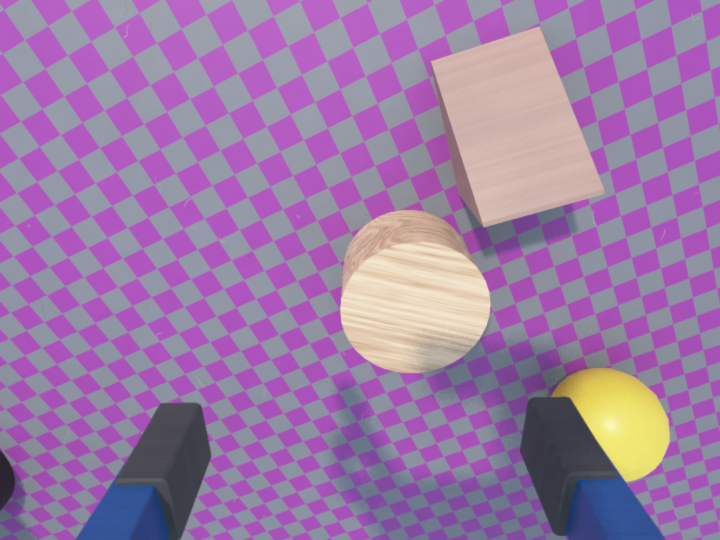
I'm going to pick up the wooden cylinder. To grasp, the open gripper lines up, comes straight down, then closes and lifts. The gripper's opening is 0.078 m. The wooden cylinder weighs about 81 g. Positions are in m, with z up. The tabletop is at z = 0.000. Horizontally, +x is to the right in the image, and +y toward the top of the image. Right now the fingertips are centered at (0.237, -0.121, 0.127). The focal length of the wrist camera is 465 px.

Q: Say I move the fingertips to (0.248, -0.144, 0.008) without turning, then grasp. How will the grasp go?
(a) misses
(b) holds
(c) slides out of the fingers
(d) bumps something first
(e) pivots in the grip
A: d

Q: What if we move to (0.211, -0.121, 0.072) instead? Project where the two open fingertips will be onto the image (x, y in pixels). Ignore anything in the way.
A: (178, 319) and (399, 315)

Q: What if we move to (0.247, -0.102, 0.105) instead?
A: (256, 318) and (543, 314)

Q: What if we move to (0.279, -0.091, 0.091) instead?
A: (371, 262) and (640, 257)
